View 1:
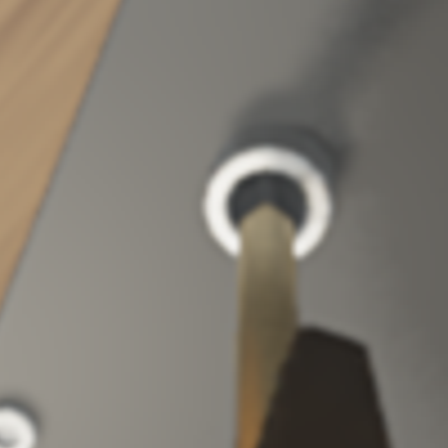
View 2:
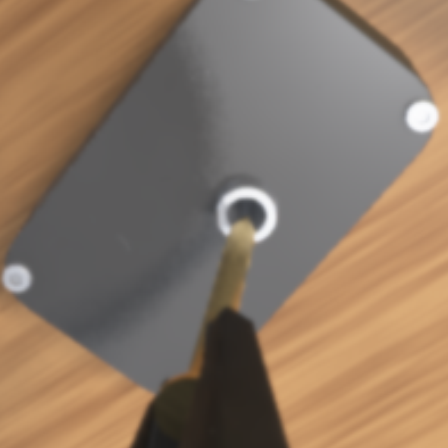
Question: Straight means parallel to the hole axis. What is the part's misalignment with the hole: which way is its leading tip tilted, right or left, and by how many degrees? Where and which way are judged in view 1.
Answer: Left, 3.8 degrees

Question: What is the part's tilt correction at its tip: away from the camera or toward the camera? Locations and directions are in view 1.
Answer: The tip needs 4.1° toward the camera.
